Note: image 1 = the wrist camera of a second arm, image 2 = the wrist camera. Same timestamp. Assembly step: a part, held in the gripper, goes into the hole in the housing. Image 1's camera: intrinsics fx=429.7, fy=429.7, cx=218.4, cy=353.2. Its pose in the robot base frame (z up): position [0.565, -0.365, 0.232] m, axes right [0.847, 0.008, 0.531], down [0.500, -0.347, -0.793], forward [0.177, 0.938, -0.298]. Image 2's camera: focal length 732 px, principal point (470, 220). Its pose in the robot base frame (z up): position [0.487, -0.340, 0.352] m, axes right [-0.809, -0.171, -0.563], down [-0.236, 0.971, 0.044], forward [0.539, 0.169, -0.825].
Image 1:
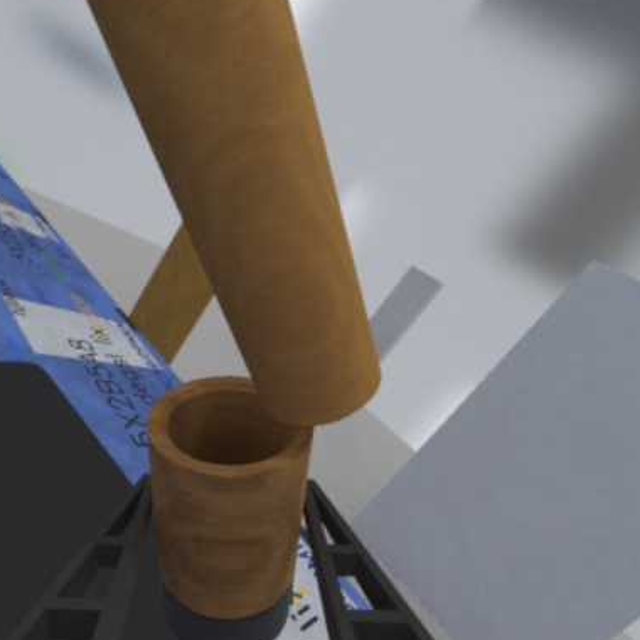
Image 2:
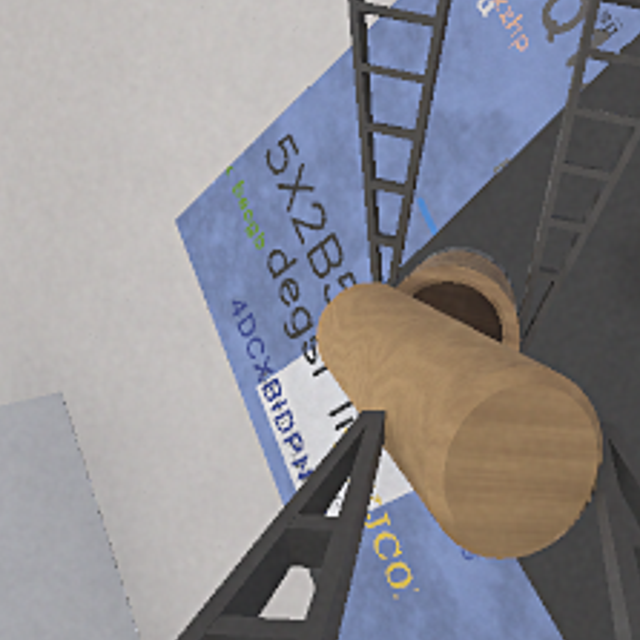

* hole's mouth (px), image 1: (229, 417)
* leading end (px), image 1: (321, 389)
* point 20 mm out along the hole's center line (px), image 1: (231, 341)
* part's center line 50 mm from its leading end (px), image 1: (248, 178)
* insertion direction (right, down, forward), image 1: [-0.01, 0.89, 0.46]
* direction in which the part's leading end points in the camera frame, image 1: [0.37, 0.80, 0.48]
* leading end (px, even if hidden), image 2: (367, 332)
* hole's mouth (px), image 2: (448, 336)
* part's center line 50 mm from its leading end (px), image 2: (421, 379)
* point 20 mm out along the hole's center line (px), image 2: (443, 352)
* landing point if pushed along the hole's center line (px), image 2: (372, 327)
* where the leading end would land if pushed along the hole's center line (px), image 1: (317, 415)

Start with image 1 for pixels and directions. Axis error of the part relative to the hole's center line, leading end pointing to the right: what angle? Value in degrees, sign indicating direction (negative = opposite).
21

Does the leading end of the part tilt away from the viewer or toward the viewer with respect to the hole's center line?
away

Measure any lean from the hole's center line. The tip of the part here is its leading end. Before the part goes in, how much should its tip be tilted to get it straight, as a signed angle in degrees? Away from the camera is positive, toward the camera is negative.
-7°

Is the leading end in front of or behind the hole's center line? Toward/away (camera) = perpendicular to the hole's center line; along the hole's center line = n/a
behind

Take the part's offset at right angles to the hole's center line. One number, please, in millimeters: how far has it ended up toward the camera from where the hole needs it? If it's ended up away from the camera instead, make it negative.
-4.6 mm
